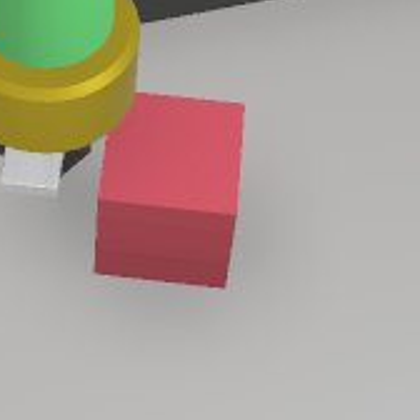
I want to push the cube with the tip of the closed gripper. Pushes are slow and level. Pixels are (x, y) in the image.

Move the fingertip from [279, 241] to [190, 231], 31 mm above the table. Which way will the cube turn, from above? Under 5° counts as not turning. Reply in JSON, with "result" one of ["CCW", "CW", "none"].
{"result": "CW"}
